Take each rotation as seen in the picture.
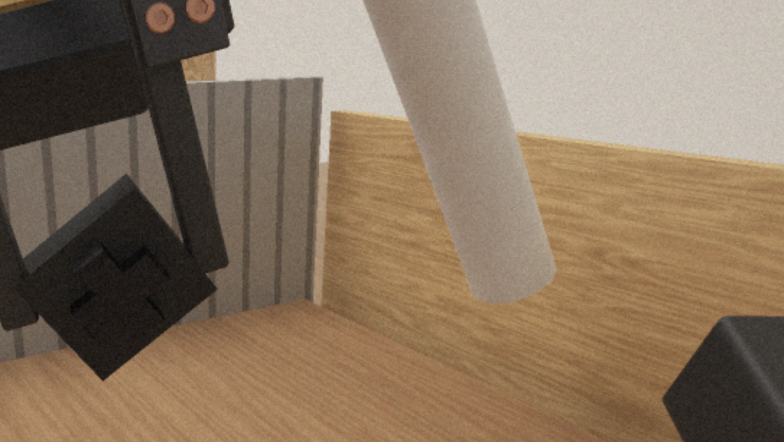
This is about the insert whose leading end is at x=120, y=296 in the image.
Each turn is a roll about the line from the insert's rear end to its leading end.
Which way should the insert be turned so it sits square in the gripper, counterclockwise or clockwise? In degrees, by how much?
24° clockwise

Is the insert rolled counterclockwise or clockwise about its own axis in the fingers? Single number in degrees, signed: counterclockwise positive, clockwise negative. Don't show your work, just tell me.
+24
